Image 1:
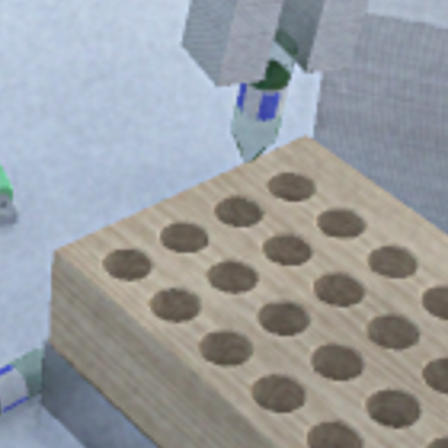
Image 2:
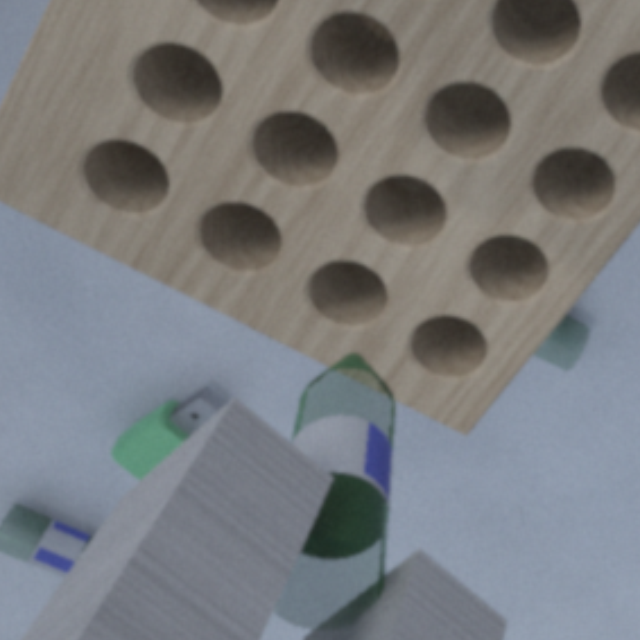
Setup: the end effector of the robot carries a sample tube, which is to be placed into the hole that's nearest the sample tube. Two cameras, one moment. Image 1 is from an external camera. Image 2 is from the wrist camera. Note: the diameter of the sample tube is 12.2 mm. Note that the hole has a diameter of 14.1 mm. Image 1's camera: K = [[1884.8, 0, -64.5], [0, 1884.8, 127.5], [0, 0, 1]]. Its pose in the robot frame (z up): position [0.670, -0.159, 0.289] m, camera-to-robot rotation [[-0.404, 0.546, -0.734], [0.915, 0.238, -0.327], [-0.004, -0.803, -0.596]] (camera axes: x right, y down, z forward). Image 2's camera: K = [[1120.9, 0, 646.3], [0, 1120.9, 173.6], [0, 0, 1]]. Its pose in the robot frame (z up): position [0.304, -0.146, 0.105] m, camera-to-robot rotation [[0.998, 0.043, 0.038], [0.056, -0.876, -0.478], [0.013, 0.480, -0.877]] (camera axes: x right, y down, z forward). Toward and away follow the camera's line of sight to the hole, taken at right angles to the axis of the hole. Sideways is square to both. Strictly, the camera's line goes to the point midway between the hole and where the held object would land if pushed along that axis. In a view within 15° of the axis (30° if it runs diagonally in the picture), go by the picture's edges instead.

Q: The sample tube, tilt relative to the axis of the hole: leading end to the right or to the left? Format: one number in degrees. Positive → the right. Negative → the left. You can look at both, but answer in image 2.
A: -6

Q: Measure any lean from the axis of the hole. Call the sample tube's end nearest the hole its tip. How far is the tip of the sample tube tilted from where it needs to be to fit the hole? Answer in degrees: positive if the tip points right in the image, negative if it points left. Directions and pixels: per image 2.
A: -6°

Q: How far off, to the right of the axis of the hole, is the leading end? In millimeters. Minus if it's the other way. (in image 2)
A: 0.1

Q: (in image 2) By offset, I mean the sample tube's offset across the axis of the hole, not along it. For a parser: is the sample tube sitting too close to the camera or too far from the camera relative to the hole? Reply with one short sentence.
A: It is too close to the camera.

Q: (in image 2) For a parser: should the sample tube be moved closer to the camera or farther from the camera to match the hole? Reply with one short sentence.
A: It should be moved farther from the camera.

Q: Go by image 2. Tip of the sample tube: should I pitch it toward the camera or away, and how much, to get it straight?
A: Toward, 8°
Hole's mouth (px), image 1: (232, 275)
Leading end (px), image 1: (248, 159)
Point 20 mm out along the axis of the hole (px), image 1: (238, 220)
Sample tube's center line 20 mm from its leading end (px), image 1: (259, 107)
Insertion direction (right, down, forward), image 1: [0.00, 0.80, 0.60]
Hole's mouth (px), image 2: (404, 213)
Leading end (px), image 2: (353, 362)
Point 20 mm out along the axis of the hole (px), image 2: (382, 278)
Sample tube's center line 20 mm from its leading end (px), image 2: (341, 451)
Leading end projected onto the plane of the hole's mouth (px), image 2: (406, 209)
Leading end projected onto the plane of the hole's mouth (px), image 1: (234, 276)
